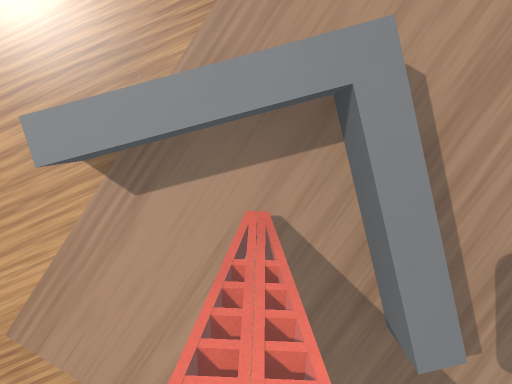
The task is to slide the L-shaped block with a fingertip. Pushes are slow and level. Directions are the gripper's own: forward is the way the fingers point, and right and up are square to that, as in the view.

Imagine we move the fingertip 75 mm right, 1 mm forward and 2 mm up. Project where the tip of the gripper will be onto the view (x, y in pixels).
[472, 226]

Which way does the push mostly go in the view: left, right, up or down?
right

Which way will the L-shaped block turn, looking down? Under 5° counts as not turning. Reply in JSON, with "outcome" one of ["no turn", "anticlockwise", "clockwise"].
{"outcome": "anticlockwise"}
